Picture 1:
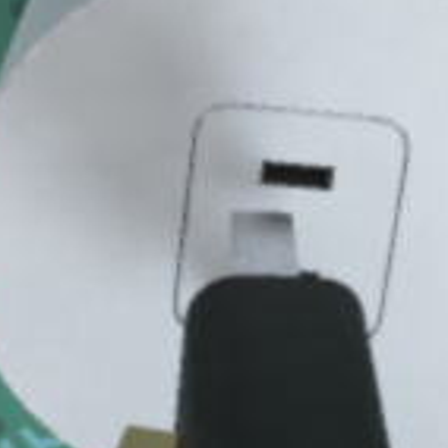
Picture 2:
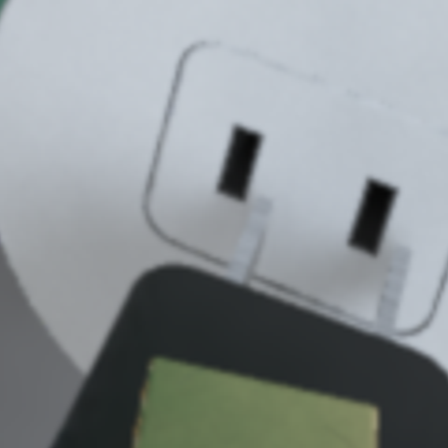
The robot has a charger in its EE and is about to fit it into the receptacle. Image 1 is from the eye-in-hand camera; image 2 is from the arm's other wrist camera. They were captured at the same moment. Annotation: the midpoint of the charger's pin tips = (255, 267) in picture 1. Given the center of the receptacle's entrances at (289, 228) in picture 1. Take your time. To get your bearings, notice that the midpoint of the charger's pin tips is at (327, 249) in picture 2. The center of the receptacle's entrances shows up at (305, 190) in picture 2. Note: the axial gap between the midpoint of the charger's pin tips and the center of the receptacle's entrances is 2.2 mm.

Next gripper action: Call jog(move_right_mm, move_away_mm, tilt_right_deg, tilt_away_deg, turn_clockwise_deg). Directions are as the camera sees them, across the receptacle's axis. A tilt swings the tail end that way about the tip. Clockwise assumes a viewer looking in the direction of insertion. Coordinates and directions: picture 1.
jog(3.7, -3.1, -3, -2, 2)
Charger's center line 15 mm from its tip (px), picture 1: (263, 371)
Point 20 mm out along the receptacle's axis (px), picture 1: (294, 358)
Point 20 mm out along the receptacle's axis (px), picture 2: (240, 345)
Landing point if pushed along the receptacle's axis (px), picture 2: (333, 233)
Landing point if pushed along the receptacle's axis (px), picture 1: (255, 254)
